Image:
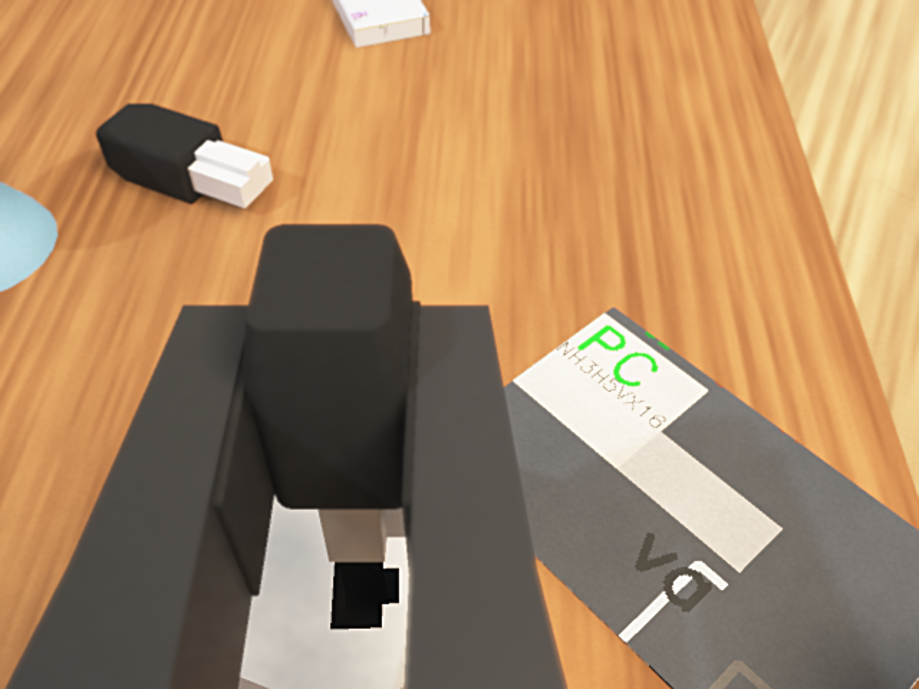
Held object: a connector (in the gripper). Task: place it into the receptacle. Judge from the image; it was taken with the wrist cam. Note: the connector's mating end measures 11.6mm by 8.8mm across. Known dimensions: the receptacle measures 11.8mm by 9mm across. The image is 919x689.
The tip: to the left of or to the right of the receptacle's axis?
right
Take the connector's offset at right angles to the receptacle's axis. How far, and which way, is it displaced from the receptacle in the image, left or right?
1.9 mm right
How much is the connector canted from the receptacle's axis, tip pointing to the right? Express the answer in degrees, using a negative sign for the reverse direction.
-1
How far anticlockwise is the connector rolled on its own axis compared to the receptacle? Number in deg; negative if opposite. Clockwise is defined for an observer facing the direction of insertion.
-2
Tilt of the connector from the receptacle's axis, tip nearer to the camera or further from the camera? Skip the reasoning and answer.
nearer
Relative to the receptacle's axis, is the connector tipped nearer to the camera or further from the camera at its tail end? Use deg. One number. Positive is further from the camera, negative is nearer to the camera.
2
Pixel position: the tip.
(361, 520)
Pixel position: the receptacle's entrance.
(357, 586)
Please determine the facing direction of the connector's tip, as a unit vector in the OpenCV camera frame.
[0.00, 0.67, 0.74]
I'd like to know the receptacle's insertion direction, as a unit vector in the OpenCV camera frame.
[0.00, 0.64, 0.77]
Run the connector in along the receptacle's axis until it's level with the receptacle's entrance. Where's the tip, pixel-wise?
(371, 581)
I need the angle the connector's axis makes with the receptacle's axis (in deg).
2
